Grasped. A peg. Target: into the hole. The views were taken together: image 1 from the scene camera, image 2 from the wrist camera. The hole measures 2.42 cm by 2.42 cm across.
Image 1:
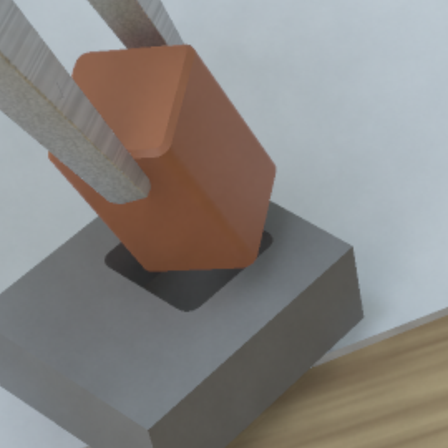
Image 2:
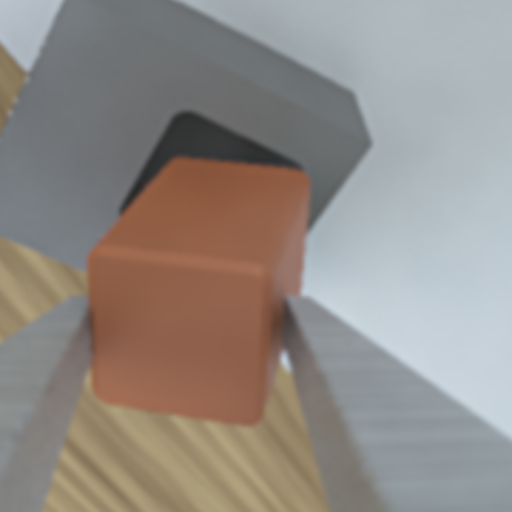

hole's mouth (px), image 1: [188, 249]
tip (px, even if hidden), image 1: [212, 218]
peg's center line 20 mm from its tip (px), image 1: [166, 160]
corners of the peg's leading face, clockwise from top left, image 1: [173, 173], [274, 168], [252, 265], [148, 269]
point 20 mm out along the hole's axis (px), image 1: [170, 173]
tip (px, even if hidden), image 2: [236, 229]
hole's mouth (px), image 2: [210, 193]
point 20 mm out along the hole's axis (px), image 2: [211, 264]
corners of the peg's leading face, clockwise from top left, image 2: [174, 161], [305, 174], [296, 296], [172, 280]
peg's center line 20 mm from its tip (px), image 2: [208, 279]
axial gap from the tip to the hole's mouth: 4.6 mm
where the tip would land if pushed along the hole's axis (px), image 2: [235, 214]
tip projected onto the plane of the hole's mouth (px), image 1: [216, 235]

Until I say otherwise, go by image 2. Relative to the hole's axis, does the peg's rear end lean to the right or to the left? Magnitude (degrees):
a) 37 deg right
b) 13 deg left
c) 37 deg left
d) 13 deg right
b

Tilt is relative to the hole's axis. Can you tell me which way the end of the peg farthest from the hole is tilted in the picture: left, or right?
Left

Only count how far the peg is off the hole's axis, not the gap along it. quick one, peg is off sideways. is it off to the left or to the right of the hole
to the right

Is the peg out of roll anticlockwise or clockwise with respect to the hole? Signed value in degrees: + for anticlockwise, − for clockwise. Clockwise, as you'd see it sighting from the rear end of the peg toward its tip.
28

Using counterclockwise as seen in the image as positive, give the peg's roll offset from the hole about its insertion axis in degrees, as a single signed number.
28

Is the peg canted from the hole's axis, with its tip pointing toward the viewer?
no

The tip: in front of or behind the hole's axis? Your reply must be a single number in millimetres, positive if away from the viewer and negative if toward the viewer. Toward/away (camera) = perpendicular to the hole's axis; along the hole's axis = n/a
4.3

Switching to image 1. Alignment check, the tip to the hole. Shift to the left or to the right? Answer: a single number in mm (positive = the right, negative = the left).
-5.6

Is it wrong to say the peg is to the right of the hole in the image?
No
